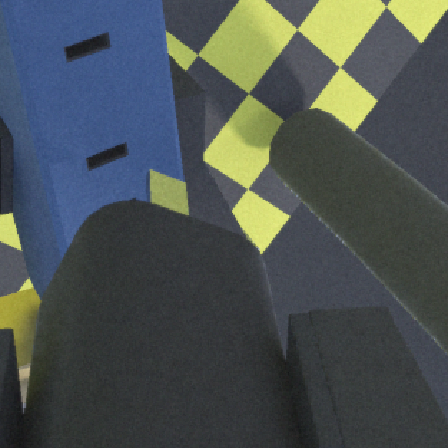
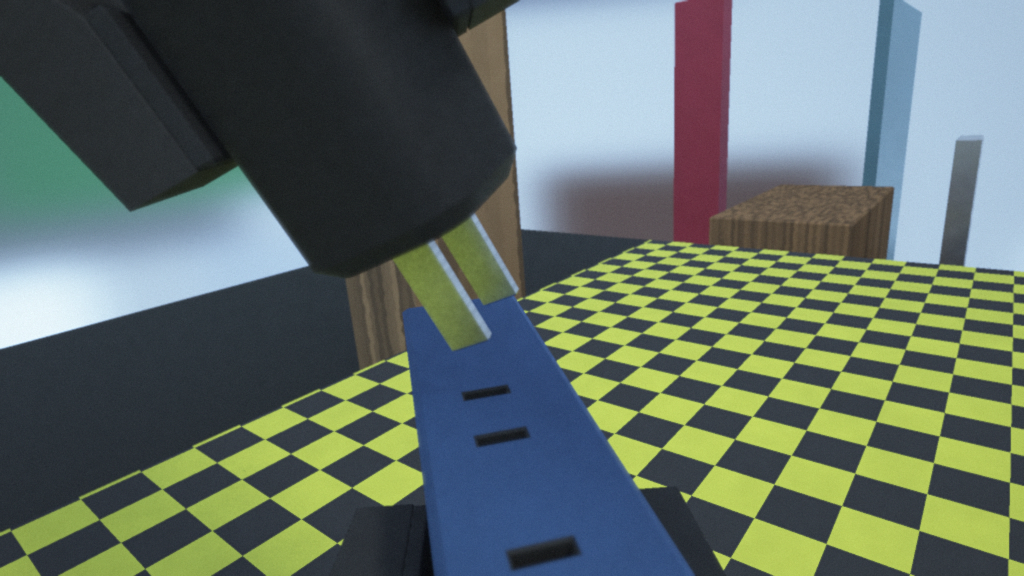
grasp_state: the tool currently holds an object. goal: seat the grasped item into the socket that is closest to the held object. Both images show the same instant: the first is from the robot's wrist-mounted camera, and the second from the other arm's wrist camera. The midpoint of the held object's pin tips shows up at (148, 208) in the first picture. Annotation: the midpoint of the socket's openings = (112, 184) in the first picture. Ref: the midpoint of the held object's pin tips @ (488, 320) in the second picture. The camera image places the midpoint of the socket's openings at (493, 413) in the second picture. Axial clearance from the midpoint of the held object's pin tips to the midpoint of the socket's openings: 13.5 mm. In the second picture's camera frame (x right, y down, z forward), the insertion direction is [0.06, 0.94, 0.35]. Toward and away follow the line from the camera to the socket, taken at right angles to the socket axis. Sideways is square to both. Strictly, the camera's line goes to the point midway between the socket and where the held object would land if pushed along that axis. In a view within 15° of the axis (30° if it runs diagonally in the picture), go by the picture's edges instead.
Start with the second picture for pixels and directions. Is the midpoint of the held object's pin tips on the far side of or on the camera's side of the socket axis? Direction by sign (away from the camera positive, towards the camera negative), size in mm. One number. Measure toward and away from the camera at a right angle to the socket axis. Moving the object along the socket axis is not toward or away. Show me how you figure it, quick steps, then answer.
The second picture: tip at (488, 320), socket at (493, 413)
The first picture: tip at (148, 208), socket at (112, 184)
Let g be the gap along the axis, d the offset away from the second picture's camera, and s the offset to the right in the second picture
s ≈ 0.4 mm
In the second picture it looks 13.6 mm out along the axis: 0.85 g + 0.53 d = 13.6
In the first picture it looks 6.6 mm out along the axis: 0.68 g - 0.65 d + 0.35 s = 6.6
Solving: g = 13.4 mm, d = 4.1 mm
Final answer: 4.1
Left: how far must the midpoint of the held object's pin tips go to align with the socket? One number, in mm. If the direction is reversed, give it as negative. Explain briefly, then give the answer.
Tip at (488, 320), socket at (493, 413)
Gap along the axis ≈ 13.5 mm
Pushed straight in, it lands at (495, 398)
Its miss has a component of 2.8 px right
Scale that way ≈ 6.48 px/mm
Offset = 2.8 / 6.48 = 0.4 mm
Final answer: 0.4
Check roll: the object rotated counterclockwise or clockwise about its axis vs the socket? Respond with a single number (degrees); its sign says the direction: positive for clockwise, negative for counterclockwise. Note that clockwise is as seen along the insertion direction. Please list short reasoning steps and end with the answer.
Across its tip, its midline runs from (471, 326) to (505, 314)
Matched to the socket, that would run from (470, 331) to (506, 309)
So it's rolled about 33° clockwise
Final answer: 33
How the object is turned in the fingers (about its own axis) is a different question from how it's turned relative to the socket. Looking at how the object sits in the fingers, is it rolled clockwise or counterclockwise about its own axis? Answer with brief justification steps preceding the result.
Across its tip, its midline runs from (471, 326) to (505, 314)
Square in the fingers, that would run from (470, 330) to (506, 310)
So it's rolled about 27° clockwise
Final answer: Clockwise
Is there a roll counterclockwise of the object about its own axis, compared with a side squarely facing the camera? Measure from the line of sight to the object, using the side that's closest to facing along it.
No
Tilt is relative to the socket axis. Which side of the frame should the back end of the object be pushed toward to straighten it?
Right
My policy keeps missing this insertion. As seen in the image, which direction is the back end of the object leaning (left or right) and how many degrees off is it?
Left, 25 degrees
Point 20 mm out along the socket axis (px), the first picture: (164, 253)
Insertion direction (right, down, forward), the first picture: [-0.48, -0.41, 0.77]
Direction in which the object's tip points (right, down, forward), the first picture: [-0.07, -0.43, 0.90]
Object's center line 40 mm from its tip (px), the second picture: (334, 70)
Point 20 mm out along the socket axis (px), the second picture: (482, 289)
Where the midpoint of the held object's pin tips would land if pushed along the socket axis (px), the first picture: (114, 164)
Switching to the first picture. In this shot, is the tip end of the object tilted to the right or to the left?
It's tilted to the right.
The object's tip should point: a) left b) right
a
